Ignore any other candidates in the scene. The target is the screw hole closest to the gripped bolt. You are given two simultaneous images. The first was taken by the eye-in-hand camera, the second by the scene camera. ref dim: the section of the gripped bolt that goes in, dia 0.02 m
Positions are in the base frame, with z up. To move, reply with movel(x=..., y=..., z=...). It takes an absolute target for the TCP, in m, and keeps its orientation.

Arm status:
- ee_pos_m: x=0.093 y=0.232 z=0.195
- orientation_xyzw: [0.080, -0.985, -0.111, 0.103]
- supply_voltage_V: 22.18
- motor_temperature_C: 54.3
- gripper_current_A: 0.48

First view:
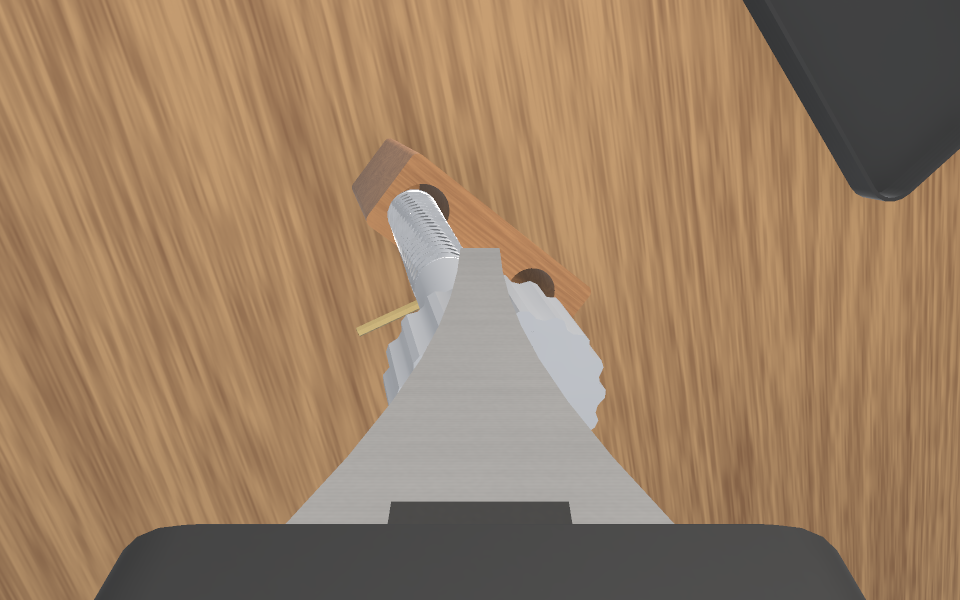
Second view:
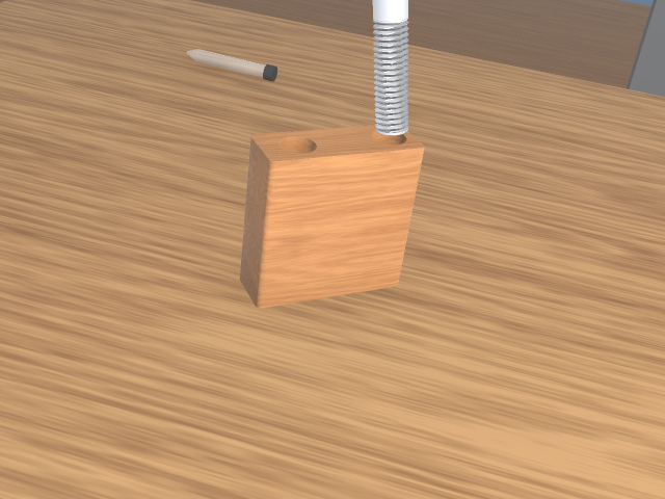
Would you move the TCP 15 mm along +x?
movel(x=0.108, y=0.232, z=0.195)
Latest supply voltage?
22.18 V
